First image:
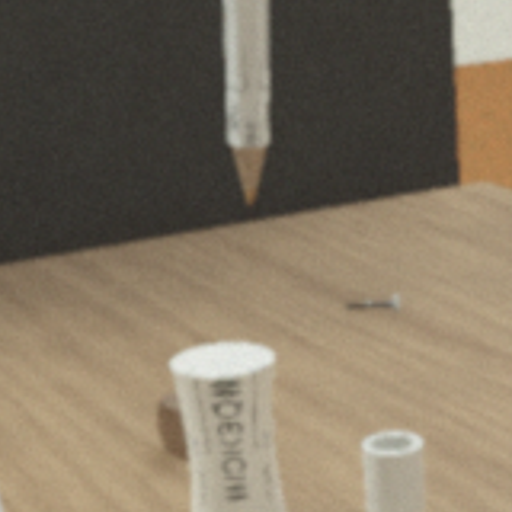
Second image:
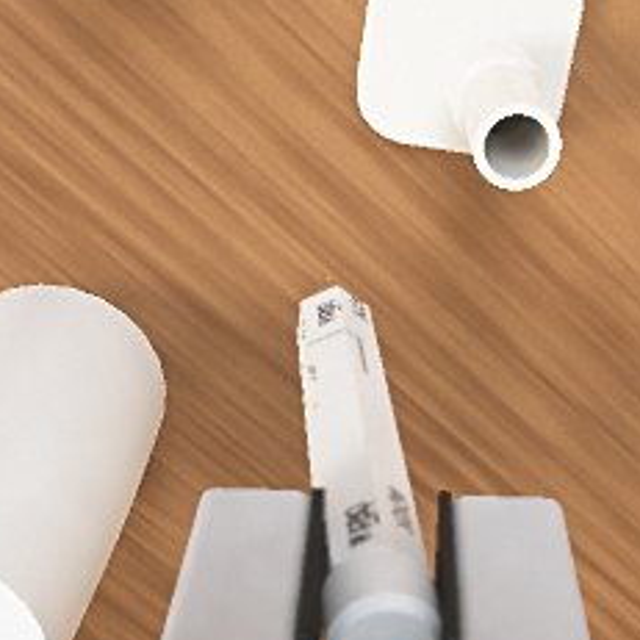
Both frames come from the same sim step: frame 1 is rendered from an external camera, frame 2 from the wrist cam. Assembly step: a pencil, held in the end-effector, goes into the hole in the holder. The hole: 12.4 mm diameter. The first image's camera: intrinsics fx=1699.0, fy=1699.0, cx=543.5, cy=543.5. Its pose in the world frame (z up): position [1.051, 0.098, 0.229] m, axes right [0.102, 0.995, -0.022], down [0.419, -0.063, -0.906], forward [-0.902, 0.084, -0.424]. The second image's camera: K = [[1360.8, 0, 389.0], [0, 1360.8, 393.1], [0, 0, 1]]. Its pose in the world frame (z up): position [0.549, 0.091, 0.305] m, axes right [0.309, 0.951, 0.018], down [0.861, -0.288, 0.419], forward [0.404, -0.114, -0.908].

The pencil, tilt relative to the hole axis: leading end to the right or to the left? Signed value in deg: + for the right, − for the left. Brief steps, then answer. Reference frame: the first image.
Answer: Leading end at (250, 202)
30 mm back along its center line: (247, 85)
If it were straight, that would be at (239, 84)
The difference has a component of 8.6 px to the right
At about 4.03 px/mm, that's 8.6 / 4.03 = 2.1 mm
Its rear end leans asin(2.1 / 30) = 4° that way, so its leading end points to the left
=> -4
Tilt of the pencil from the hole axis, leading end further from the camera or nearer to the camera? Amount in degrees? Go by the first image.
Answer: further, 3°
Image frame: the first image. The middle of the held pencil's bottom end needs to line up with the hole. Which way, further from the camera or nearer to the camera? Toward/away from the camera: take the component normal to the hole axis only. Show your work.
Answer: The first image: leading end at (250, 202), hole at (392, 443)
The second image: leading end at (326, 279), hole at (517, 147)
Let g be the gap along the axis, d the offset away from the first image's camera, and s the offset to the right in the first image
s ≈ -32.2 mm
In the first image it looks 64.2 mm out along the axis: 0.93 g + 0.37 d + 0.01 s = 64.2
In the second image it looks 6.5 mm out along the axis: 0.27 g - 0.96 d + 0.06 s = 6.5
Solving: g = 65.5 mm, d = 9.6 mm
=> nearer
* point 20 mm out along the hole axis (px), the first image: (387, 373)
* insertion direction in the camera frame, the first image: [0.02, 0.91, 0.42]
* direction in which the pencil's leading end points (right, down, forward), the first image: [-0.06, 0.89, 0.45]
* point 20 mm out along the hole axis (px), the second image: (529, 176)
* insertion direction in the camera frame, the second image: [-0.02, -0.42, 0.91]
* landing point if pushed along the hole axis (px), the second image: (334, 157)
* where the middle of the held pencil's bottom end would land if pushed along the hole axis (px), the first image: (273, 438)
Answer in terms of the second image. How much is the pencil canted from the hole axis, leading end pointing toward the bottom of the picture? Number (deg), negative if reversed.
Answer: -1
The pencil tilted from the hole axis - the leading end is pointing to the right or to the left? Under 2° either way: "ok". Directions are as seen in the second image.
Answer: left
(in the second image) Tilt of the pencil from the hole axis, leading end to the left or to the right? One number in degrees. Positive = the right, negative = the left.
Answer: -5
